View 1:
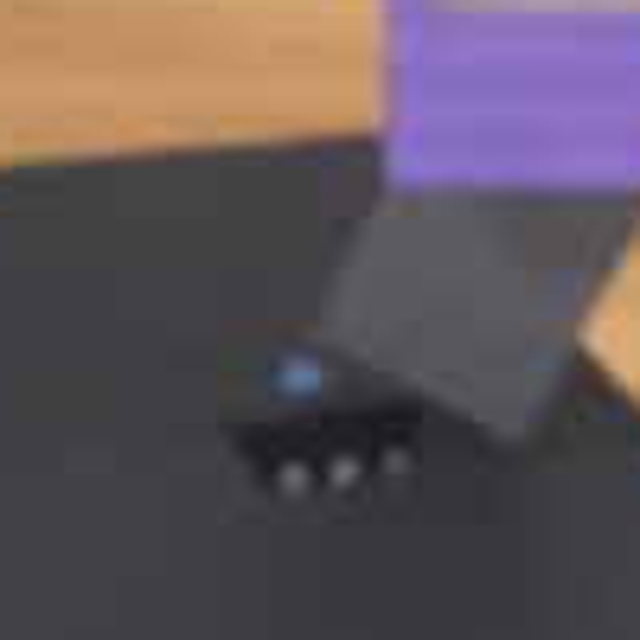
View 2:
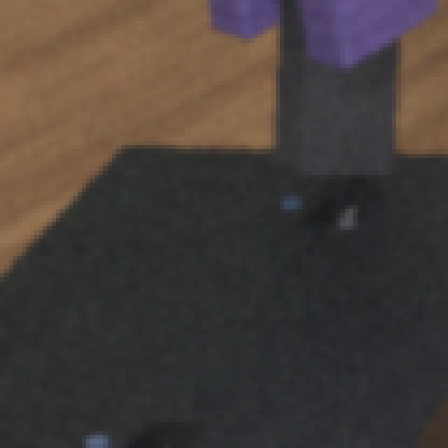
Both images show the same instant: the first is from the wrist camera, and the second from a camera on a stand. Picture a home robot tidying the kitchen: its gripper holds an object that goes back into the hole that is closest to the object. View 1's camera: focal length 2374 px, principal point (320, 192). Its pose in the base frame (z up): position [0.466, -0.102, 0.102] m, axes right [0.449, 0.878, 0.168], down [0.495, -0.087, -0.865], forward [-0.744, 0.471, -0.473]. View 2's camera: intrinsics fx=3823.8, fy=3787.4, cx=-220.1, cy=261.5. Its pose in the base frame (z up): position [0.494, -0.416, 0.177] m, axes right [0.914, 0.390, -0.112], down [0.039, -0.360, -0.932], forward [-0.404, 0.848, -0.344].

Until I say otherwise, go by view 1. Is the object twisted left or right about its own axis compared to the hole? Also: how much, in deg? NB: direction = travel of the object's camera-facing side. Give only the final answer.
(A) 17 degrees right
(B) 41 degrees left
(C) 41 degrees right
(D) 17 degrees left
B
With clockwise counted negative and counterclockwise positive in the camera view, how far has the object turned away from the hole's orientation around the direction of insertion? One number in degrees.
-41°
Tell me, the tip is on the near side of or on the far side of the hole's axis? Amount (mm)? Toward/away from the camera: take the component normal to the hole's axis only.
far side, 4.7 mm
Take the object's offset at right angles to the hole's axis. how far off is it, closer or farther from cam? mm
farther, 4.7 mm
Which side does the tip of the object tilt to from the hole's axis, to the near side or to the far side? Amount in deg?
near side, 8 degrees
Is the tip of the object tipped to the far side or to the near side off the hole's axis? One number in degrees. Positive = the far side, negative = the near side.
-8
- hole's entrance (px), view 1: (352, 442)
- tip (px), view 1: (419, 374)
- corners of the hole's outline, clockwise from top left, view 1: (219, 426), (429, 395), (484, 458), (269, 494)
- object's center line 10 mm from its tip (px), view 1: (507, 212)
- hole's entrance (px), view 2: (343, 206)
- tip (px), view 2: (332, 174)
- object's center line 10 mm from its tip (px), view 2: (337, 82)
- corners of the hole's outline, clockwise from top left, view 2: (332, 186), (384, 188), (354, 227), (301, 225)
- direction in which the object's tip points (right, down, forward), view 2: [-0.04, 0.99, 0.10]
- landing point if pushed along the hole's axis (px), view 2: (333, 190)
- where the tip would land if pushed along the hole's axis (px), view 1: (412, 404)
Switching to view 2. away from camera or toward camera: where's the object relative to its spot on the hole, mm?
away from camera, 5.3 mm
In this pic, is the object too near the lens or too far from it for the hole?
Too far
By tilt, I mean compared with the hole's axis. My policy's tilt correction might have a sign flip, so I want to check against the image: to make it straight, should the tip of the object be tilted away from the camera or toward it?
The tip should be tilted away from the camera.
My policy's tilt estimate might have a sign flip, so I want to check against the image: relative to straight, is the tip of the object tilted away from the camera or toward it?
The tip is tilted toward the camera.
